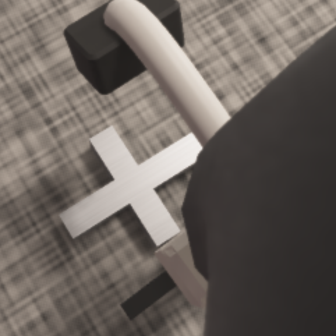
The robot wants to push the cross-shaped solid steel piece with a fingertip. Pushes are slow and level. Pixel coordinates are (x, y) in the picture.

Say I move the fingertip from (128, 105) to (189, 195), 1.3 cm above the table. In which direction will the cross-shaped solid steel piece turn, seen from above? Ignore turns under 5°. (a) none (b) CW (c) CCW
b
